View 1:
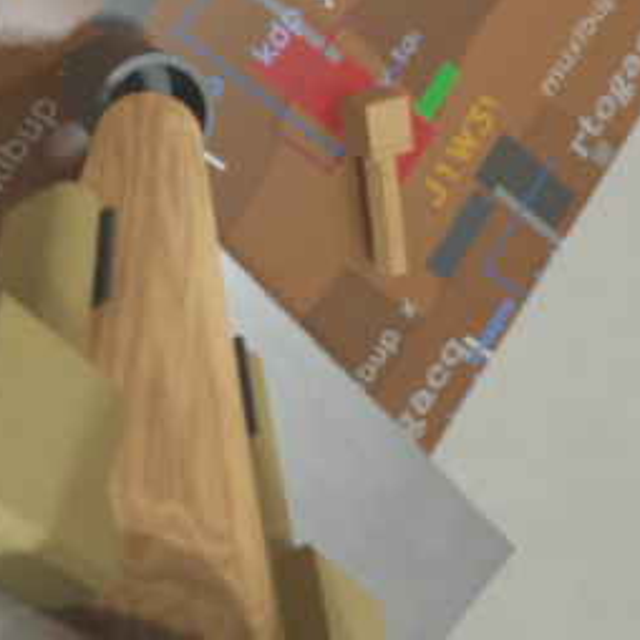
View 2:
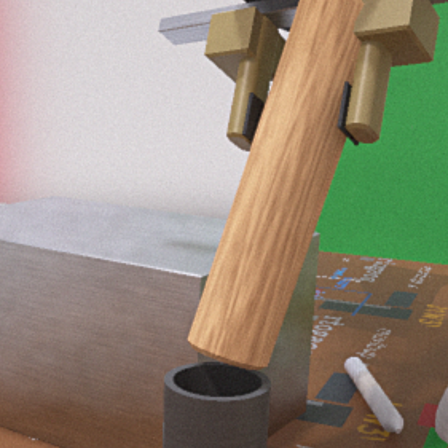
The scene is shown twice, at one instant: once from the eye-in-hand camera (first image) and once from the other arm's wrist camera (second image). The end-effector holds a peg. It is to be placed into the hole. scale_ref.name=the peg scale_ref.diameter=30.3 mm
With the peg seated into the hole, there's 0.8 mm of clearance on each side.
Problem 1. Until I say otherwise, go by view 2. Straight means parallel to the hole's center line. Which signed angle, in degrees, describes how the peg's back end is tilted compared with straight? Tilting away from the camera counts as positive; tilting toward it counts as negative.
+10.6°

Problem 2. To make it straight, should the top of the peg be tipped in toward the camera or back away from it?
It should be tipped 10.6 degrees in toward the camera.

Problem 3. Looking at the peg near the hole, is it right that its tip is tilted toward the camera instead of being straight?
Yes

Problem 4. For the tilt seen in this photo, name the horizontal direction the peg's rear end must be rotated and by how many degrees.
Left, 15.9°

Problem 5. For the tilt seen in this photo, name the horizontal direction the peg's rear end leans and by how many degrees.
Right, 15.9°

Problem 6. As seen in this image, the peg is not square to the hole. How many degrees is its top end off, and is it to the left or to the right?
15.9 degrees, to the right

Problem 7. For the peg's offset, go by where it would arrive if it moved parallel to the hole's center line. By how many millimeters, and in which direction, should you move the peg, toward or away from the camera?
6.5 mm toward the camera

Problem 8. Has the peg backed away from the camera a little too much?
Yes

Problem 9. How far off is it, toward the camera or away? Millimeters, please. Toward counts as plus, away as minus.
-6.5 mm

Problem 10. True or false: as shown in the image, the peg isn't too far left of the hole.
True
